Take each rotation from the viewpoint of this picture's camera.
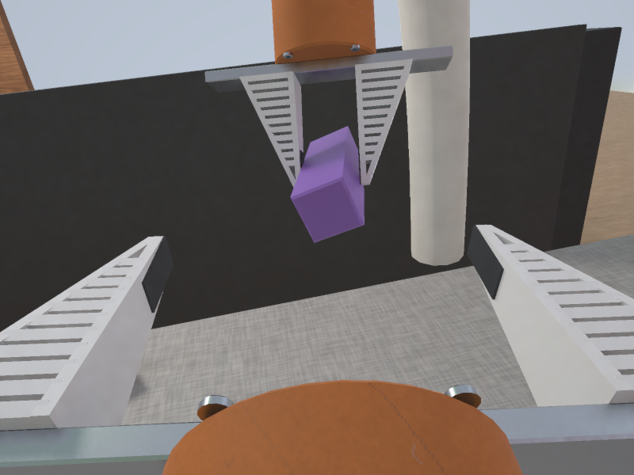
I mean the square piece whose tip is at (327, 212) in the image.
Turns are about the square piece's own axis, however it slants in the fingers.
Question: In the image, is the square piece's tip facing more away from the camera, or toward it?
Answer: Toward
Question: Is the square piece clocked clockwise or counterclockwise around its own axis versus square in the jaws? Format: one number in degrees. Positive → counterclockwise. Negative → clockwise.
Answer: 19
